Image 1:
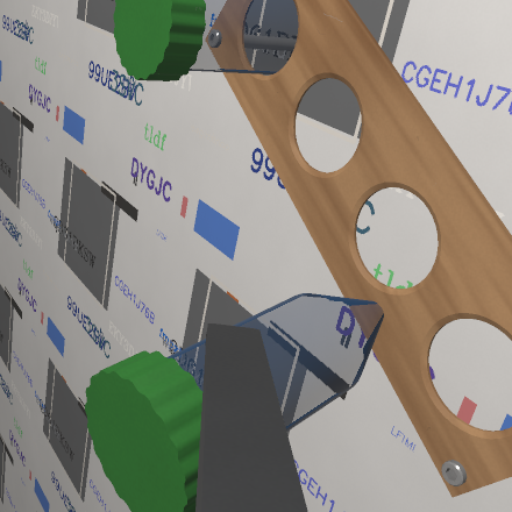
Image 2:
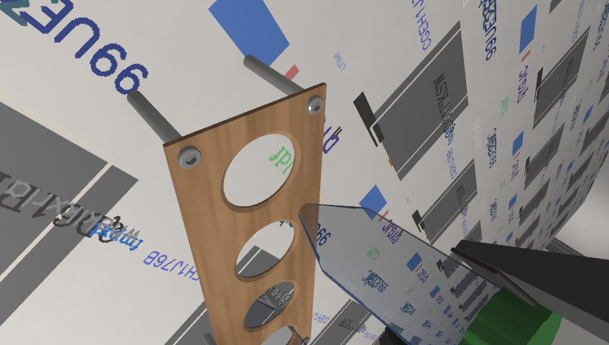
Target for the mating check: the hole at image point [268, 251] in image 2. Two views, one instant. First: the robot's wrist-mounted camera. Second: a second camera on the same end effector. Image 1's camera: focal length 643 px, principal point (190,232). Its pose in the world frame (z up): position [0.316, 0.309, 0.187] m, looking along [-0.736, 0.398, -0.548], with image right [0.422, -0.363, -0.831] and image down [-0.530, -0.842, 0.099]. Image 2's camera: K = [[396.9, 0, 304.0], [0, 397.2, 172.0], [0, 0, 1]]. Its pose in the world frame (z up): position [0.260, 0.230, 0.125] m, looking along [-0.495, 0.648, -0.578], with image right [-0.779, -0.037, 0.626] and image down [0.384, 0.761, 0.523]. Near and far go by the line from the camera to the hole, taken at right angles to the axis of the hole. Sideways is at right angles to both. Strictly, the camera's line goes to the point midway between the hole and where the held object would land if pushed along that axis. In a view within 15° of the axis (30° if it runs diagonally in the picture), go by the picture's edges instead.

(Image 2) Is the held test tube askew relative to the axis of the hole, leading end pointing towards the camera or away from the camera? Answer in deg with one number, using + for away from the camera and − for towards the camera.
10

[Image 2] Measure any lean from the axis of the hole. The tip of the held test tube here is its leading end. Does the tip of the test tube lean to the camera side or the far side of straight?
It leans to the far side, by 10°.

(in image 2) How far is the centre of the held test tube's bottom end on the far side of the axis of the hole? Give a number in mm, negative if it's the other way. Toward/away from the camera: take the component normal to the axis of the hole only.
-5.2

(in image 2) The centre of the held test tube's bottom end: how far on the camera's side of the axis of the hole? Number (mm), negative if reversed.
5.2

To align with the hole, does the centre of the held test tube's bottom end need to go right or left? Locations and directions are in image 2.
Left
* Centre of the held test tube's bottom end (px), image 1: (373,312)
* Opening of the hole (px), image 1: (391,238)
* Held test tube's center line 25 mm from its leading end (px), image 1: (320,342)
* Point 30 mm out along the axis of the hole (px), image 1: (315,250)
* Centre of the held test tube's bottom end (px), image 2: (305,211)
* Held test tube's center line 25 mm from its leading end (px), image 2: (348,242)
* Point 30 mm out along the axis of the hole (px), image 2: (315,304)
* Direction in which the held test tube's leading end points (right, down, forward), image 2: [-0.62, -0.37, 0.69]
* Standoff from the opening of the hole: 2.3 mm
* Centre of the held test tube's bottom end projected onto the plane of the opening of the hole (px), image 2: (301,208)
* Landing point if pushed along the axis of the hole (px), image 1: (378,311)
